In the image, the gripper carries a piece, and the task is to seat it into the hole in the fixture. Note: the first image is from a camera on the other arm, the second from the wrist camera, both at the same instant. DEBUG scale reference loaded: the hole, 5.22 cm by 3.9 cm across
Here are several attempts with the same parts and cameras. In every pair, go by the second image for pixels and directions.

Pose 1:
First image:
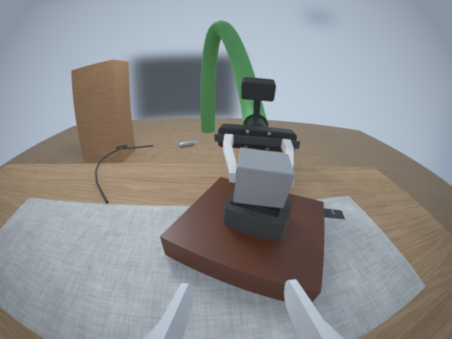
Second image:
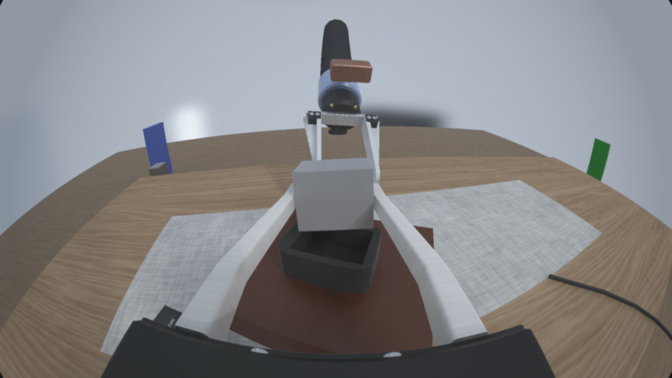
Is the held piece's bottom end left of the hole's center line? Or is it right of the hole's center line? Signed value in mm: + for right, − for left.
2.3
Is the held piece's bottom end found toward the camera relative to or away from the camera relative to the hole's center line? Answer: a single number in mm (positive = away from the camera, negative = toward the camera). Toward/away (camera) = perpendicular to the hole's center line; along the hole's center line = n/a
6.5
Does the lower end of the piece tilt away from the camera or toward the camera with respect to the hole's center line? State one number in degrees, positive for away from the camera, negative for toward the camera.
-8
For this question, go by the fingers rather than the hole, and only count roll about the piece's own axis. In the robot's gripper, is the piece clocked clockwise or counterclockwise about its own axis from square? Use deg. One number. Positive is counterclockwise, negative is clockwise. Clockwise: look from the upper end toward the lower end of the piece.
0
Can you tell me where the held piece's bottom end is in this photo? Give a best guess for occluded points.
(336, 219)

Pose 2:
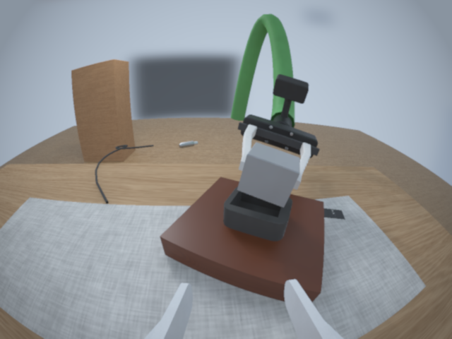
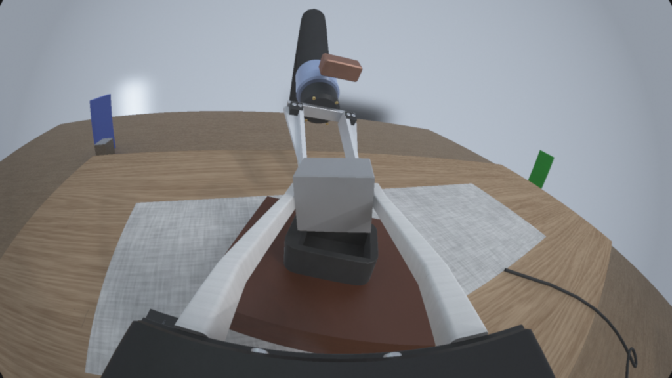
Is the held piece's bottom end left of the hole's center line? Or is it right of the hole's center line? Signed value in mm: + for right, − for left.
-3.9
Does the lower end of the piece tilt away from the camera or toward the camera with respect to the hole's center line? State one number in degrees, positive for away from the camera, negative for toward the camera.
-1
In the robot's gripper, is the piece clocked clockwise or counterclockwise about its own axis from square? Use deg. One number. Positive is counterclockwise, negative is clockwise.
-2
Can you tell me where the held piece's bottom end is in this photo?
(335, 218)

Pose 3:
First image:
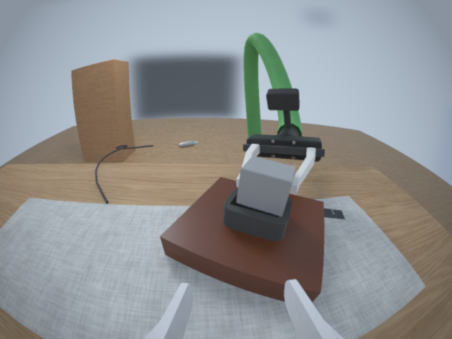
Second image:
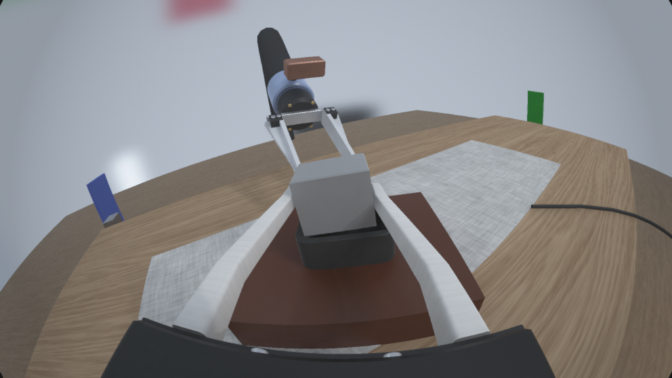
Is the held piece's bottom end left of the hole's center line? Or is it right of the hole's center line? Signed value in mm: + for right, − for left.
-5.2
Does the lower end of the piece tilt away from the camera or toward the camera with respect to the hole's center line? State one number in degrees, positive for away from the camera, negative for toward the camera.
0
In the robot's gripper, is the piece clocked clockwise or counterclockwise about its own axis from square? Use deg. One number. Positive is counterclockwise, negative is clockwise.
0
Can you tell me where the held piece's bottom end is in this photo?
(340, 218)
